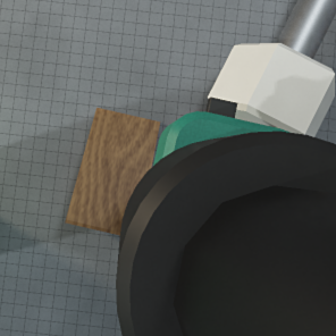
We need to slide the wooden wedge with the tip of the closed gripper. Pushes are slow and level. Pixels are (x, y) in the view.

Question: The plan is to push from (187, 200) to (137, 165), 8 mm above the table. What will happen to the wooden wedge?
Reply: It slides, and turns counterclockwise by about 20° (seen from above).

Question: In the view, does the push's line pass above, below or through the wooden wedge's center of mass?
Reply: Above it

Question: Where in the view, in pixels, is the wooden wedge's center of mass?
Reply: (112, 184)
